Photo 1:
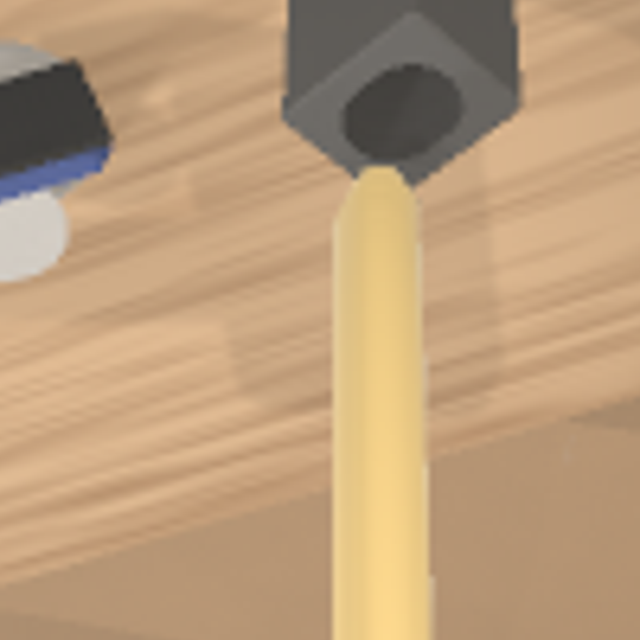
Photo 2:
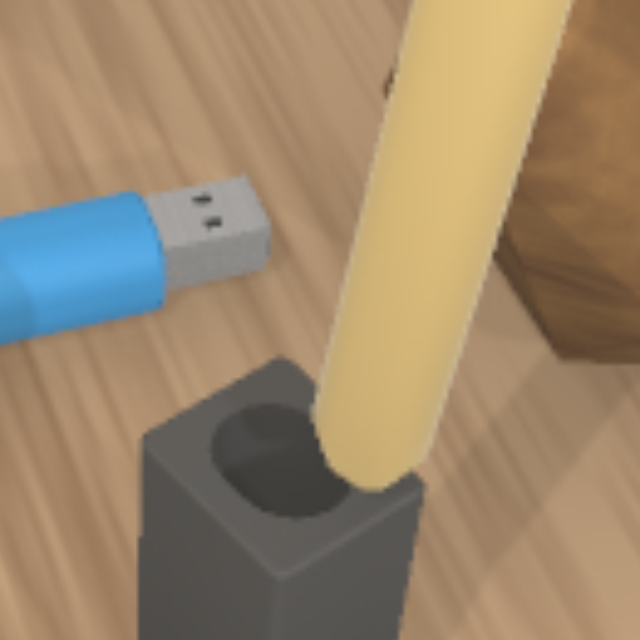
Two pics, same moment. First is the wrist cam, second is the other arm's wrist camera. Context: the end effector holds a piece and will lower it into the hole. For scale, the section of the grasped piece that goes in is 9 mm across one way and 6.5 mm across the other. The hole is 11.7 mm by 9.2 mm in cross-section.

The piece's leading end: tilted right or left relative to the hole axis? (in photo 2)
left
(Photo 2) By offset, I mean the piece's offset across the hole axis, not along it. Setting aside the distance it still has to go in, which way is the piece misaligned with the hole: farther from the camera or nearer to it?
Nearer
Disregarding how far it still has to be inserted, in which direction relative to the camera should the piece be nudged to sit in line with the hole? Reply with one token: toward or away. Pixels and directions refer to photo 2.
away
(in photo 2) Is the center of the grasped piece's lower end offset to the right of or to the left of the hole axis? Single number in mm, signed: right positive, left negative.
5.8
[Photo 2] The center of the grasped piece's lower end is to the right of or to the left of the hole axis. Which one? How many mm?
right, 5.8 mm
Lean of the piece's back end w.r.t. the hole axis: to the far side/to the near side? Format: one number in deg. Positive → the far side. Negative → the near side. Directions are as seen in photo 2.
0.8
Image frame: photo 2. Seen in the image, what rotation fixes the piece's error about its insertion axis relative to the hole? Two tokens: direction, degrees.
clockwise 15.8
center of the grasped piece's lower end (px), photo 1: (376, 185)
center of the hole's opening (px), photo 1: (401, 114)
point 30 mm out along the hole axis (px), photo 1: (403, 349)
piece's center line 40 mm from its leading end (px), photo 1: (380, 544)
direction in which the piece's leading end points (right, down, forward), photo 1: [-0.01, -0.81, 0.58]
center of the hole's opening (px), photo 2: (282, 460)
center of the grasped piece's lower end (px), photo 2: (361, 464)
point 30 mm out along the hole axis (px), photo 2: (311, 153)
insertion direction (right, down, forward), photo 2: [-0.02, 0.60, 0.80]
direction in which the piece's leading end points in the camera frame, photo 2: [-0.11, 0.59, 0.80]
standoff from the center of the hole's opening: 3.0 mm
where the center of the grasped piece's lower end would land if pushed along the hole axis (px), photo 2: (357, 490)
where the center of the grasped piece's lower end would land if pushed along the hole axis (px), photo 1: (376, 163)
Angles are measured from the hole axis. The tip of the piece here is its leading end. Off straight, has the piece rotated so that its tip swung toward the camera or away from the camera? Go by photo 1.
Toward the camera
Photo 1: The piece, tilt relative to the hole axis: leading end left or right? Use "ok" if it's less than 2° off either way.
ok
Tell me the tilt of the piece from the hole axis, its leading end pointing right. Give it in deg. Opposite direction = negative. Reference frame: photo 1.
-0.7
